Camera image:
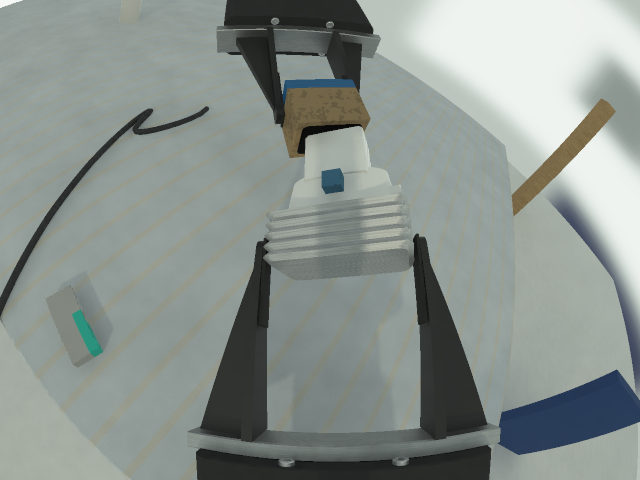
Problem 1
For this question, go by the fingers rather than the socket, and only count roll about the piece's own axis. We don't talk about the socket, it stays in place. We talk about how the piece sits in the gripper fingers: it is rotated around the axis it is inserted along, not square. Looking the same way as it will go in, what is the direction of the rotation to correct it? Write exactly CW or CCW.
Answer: CW
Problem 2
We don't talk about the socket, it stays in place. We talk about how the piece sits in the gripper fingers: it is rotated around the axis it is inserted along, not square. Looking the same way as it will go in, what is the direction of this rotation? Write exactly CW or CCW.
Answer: CCW
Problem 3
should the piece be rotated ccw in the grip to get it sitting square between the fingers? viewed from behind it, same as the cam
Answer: no
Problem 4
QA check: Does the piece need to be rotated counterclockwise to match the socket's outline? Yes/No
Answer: No
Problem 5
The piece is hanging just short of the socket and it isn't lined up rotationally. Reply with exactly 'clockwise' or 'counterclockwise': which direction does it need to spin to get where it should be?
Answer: clockwise
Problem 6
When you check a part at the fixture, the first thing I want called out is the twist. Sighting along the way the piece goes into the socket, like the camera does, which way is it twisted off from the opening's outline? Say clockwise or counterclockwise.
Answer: counterclockwise
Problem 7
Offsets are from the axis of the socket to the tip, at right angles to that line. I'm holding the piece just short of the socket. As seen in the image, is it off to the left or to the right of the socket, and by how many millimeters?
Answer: To the right, 3 mm
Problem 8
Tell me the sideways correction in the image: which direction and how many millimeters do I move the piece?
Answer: Left, 3 mm
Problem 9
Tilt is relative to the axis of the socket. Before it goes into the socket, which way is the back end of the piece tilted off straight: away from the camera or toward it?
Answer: The back end is tilted 8° toward the camera.
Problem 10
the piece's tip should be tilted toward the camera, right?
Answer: yes
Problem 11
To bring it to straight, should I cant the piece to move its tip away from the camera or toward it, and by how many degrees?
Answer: Tip toward the camera, 8°
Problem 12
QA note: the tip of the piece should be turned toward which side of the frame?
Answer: Left
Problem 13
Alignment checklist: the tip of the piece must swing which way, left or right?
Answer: left
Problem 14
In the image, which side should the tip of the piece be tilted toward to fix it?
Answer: Left
